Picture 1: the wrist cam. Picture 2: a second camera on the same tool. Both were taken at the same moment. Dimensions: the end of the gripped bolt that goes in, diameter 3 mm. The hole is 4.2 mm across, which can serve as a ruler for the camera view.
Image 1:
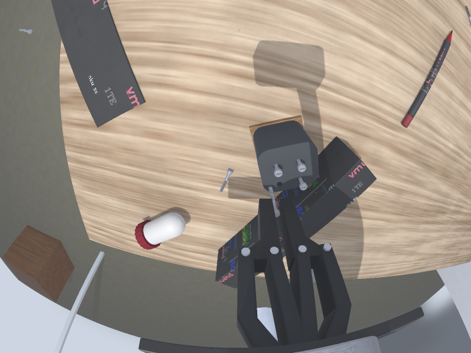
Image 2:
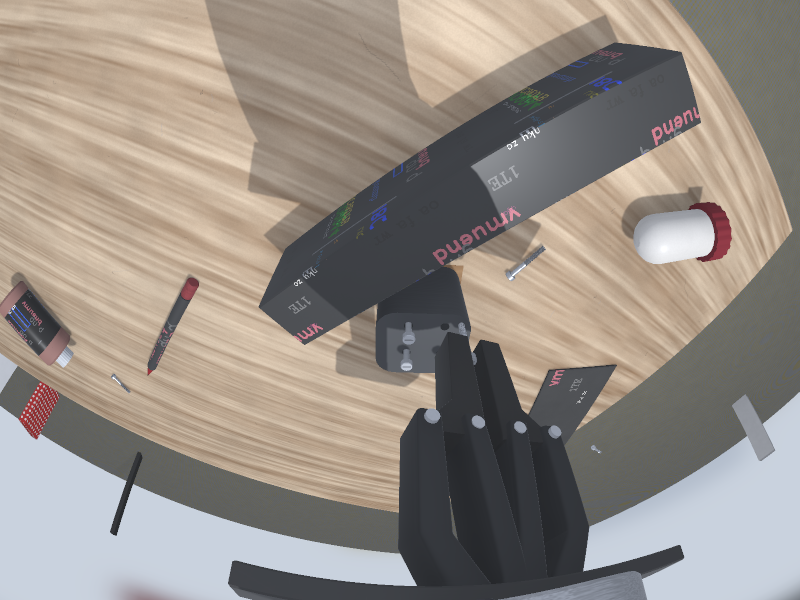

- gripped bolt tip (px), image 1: [270, 187]
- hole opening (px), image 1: [279, 184]
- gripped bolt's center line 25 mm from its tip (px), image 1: [275, 212]
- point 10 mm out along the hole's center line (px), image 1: [281, 192]
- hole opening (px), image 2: [444, 326]
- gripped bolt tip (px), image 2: [461, 325]
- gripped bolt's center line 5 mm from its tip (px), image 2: [462, 331]
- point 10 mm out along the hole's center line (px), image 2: [447, 341]
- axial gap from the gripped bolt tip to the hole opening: 0 mm
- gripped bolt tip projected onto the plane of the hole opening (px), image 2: [461, 324]
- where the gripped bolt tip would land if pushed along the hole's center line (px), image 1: [270, 187]
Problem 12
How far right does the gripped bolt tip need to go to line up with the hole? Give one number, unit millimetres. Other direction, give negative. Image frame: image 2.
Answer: -8
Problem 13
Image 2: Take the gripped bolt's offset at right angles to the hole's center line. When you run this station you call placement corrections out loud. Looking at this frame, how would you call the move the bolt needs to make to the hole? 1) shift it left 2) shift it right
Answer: 1
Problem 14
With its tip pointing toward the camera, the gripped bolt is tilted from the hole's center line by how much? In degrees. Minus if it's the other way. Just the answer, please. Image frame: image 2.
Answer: -6
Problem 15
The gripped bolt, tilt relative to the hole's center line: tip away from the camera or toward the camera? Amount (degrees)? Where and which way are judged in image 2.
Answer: away, 6°
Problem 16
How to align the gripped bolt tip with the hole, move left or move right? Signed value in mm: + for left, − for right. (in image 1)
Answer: -8
